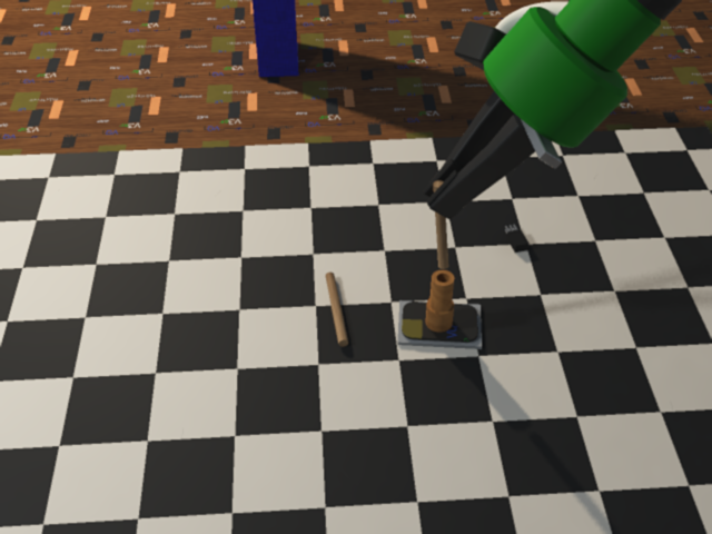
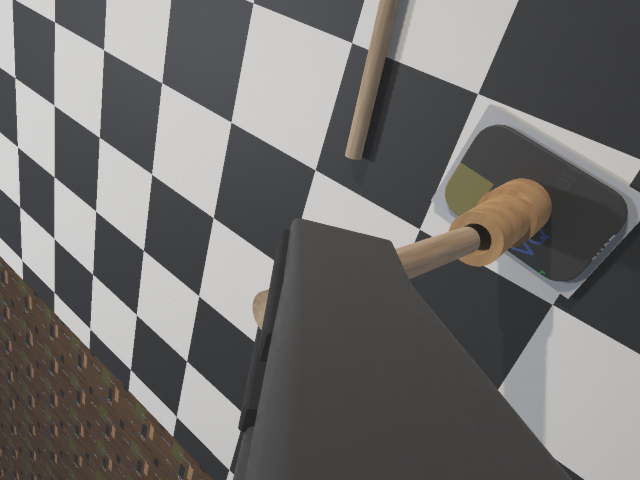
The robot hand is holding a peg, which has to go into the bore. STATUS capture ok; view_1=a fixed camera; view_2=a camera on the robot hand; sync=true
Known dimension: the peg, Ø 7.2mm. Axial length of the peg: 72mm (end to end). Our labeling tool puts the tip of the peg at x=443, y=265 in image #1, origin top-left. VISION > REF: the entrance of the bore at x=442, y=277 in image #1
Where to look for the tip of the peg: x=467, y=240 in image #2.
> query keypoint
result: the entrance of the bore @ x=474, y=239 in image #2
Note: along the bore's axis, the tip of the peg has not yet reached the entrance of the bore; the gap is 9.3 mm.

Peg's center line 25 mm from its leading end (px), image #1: x=441, y=238
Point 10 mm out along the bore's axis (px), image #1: x=443, y=267
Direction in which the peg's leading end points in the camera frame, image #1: [0.11, 0.74, 0.66]
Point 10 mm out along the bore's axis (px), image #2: x=461, y=248
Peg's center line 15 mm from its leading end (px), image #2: x=440, y=250
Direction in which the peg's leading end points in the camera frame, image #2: [0.66, -0.16, 0.74]
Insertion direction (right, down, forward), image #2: [0.59, -0.26, 0.76]
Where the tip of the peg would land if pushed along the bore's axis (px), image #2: x=479, y=231
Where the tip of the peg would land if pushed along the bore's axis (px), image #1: x=442, y=275

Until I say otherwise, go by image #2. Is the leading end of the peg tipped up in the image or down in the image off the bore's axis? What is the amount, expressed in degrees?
5° down

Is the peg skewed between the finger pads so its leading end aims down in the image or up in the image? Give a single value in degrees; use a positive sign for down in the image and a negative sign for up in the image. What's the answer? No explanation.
0

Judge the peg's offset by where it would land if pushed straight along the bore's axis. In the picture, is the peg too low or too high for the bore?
It's too high in the picture.
